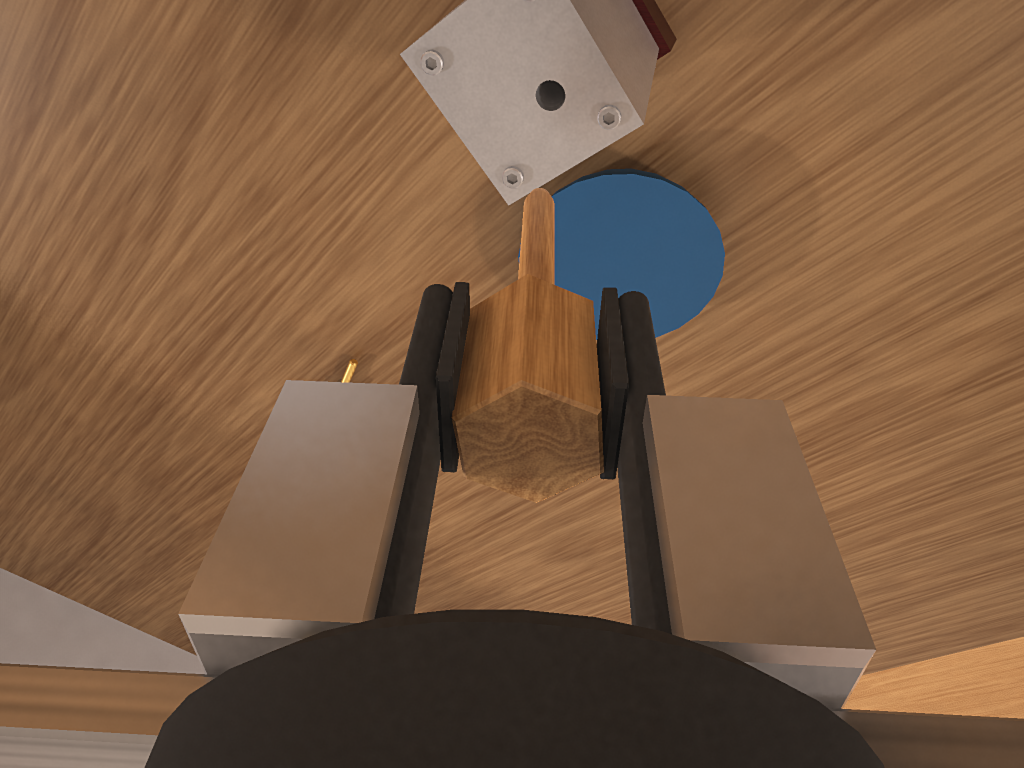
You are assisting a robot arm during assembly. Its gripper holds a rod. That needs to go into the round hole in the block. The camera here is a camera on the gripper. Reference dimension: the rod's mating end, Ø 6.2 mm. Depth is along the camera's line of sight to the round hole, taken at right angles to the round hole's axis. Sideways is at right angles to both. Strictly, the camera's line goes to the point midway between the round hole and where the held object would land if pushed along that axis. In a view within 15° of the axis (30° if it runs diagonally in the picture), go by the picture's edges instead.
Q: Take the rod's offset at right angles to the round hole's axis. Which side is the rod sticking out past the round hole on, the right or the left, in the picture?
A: right
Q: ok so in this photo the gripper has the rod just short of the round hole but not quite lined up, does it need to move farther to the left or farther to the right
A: farther to the left
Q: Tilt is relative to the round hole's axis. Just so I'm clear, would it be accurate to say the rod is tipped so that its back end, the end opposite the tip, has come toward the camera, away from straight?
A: Yes
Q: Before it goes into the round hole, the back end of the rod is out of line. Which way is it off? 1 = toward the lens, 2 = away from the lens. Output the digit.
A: 1
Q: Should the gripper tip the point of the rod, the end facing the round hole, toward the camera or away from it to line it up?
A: Toward the camera
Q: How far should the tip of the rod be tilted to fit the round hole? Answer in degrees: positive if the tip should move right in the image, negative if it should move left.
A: +8°
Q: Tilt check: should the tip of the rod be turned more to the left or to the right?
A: right
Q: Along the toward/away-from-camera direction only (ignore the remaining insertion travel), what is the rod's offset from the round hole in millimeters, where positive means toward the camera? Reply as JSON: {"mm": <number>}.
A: {"mm": -10.6}
